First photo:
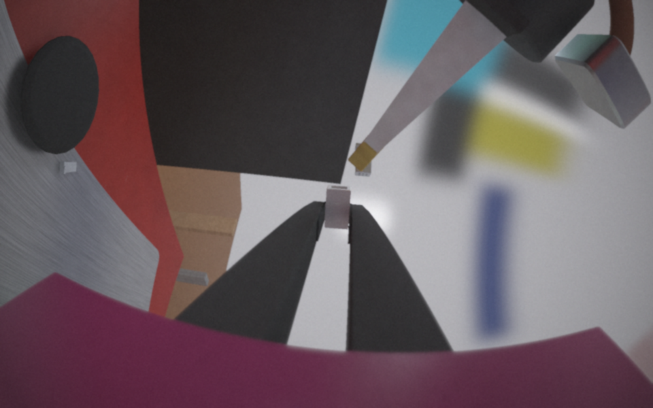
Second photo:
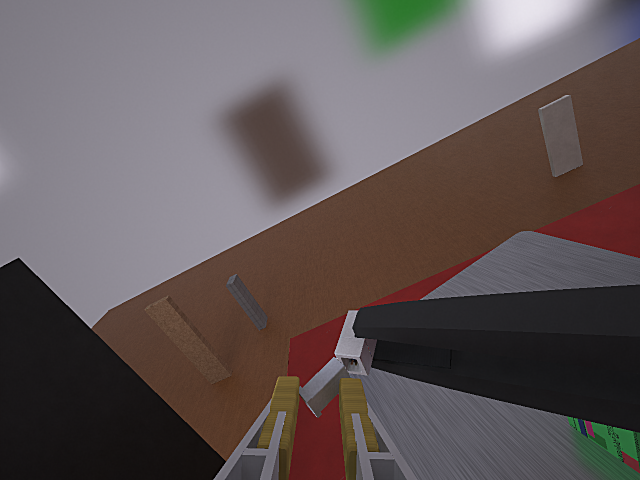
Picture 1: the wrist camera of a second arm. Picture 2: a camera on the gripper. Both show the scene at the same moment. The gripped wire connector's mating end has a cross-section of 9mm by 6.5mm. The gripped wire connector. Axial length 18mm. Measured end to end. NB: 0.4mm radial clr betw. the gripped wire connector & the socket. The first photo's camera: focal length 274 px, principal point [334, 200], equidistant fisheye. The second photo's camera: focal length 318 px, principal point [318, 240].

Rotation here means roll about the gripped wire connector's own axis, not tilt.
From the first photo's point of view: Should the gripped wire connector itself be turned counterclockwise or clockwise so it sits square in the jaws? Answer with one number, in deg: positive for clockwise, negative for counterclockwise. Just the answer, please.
-32
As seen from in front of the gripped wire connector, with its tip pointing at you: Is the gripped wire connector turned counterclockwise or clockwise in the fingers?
Clockwise
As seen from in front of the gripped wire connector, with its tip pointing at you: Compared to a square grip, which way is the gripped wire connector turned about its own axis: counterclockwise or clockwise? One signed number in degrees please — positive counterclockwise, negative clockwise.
-32
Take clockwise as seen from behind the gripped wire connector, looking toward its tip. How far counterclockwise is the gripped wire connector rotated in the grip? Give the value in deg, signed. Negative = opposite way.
32
